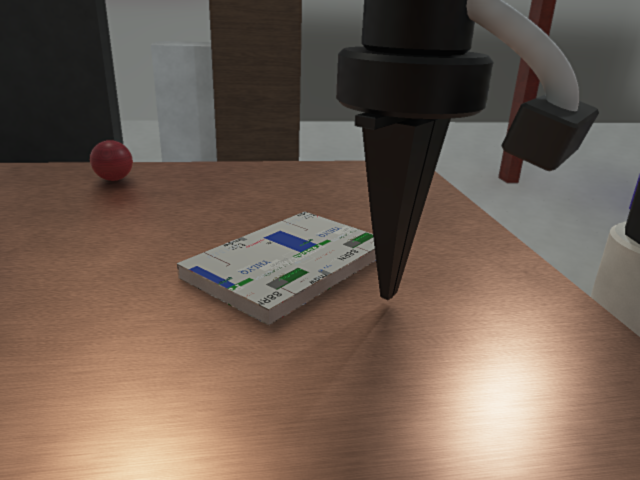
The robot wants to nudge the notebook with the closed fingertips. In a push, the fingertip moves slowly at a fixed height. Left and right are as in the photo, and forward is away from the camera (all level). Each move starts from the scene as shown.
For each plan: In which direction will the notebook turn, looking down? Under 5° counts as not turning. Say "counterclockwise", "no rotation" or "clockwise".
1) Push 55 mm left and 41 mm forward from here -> no rotation
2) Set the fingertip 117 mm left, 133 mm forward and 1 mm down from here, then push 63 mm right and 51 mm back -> clockwise
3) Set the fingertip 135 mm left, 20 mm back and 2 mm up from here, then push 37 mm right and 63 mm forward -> clockwise
